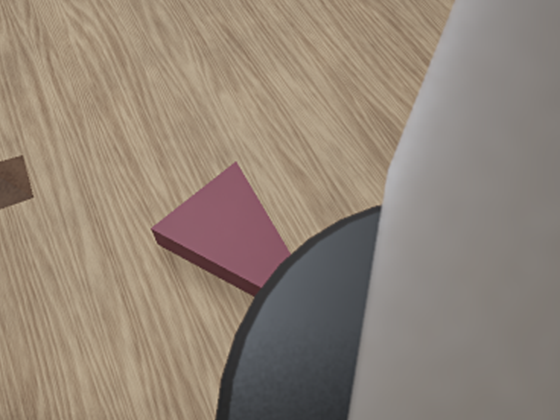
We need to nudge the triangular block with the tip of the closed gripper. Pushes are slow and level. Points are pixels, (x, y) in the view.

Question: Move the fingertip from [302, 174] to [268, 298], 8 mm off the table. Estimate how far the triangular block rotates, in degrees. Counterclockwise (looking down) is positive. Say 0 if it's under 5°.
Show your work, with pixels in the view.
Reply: In the view, it goes mostly down.
The center of mass is at [237, 241].
The push's line passes right of the center of mass.
Pushing down, right of the center of mass, turns it clockwise.
Answer: -31
